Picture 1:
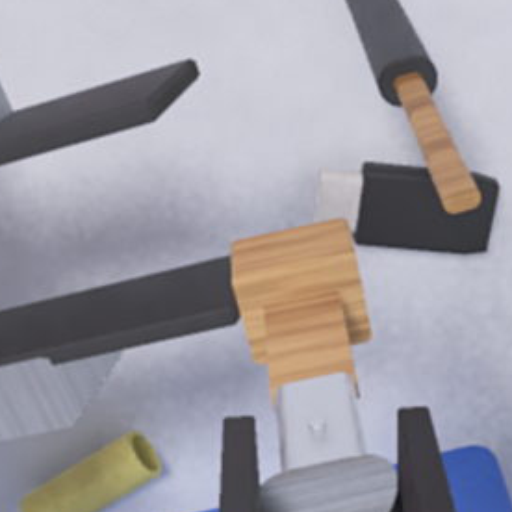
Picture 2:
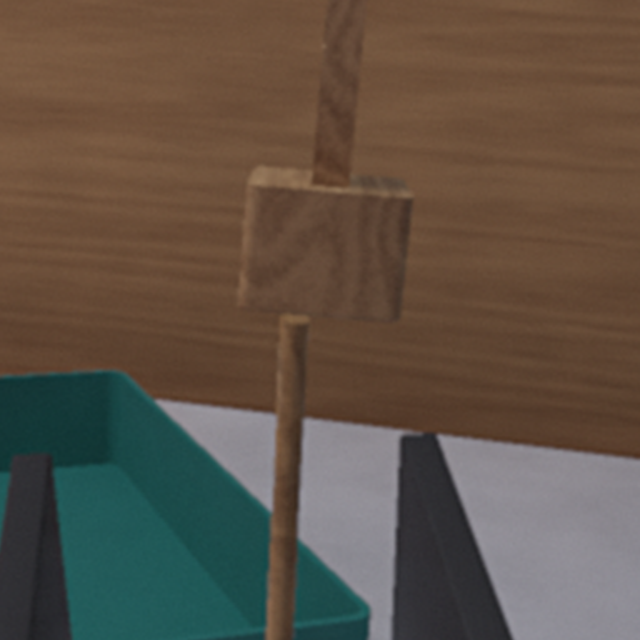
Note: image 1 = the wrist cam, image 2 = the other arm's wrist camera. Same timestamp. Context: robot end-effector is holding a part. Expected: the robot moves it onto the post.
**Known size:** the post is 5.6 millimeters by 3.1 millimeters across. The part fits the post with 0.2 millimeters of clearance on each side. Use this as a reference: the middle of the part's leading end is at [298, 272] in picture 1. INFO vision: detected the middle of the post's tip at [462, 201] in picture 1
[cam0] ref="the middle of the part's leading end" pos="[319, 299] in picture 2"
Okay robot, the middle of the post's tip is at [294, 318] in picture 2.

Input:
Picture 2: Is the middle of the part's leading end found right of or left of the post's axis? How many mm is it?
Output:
2.4 mm right
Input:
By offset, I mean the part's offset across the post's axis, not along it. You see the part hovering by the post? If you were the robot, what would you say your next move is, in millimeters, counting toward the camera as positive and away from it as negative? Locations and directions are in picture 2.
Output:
-25.6 mm
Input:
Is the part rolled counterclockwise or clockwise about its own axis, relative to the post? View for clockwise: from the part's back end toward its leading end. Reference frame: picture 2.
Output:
clockwise
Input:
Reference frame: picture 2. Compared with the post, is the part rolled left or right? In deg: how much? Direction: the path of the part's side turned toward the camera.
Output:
4 deg left
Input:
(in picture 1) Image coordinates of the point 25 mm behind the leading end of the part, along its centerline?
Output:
[311, 363]
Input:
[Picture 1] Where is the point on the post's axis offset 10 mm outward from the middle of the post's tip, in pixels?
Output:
[474, 227]
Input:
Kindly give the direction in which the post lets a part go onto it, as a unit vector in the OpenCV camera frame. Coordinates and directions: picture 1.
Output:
[-0.09, -0.52, 0.85]
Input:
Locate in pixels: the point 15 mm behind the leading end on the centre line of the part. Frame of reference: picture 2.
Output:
[333, 136]
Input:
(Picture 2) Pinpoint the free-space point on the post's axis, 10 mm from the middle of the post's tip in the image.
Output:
[298, 230]
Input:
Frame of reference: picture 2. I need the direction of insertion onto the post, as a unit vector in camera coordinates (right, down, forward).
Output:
[-0.04, 0.96, 0.29]
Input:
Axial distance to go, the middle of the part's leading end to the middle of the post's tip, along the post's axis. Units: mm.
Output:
7.5 mm
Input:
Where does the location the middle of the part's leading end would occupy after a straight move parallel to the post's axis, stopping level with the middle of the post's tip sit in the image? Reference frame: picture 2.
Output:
[315, 376]
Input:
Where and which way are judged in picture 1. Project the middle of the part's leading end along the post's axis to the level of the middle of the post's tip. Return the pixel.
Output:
[296, 251]
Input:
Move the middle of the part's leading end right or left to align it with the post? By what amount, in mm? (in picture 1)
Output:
25.7 mm right
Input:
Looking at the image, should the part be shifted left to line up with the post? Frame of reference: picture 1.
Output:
No
